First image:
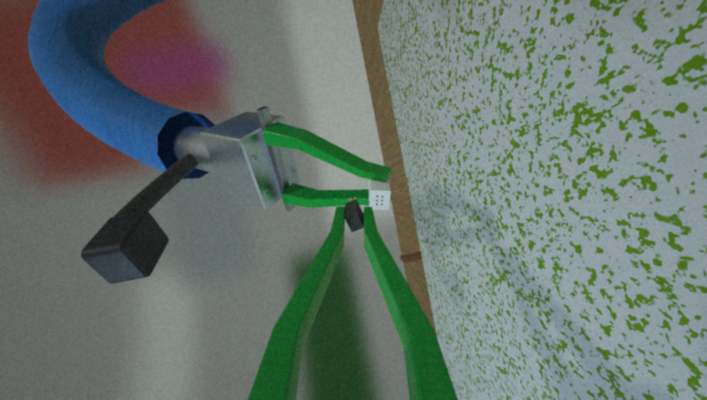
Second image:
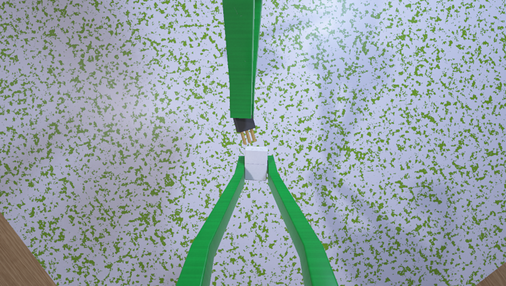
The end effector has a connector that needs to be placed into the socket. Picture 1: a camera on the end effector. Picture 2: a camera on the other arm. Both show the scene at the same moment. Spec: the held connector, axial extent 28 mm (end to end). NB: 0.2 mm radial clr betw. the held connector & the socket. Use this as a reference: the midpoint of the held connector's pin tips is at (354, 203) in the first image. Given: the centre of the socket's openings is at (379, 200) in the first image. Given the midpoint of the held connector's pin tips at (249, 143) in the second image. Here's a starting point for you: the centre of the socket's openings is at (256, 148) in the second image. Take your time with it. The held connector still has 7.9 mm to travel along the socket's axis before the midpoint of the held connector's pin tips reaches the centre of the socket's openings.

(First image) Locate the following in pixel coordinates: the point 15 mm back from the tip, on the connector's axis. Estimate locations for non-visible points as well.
(354, 212)
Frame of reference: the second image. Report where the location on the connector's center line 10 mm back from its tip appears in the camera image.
(245, 129)
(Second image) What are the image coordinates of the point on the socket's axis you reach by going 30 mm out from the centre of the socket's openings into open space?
(258, 109)
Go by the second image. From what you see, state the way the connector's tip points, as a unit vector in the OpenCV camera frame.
[0.27, 0.95, 0.16]
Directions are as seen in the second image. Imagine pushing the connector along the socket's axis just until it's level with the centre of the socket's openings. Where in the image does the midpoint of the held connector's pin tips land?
(249, 154)
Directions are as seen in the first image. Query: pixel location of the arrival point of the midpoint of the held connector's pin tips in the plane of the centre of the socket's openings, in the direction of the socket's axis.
(354, 195)
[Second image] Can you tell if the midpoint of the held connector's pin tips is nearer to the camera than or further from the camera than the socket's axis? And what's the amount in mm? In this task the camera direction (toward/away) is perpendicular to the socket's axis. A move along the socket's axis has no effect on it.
17 mm nearer
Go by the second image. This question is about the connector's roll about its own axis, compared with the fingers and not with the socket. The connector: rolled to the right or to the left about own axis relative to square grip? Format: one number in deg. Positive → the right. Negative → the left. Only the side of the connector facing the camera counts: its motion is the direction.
25
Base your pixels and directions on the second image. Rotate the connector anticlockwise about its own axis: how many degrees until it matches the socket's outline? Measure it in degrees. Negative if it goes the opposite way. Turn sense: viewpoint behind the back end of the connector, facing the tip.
-25
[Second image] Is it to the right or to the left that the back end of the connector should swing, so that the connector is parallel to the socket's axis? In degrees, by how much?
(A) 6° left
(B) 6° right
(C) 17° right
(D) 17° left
C
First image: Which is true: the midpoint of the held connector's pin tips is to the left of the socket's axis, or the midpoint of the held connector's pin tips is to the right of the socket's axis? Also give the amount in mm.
17 mm left
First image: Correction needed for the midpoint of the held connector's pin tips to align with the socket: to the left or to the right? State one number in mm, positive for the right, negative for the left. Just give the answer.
17
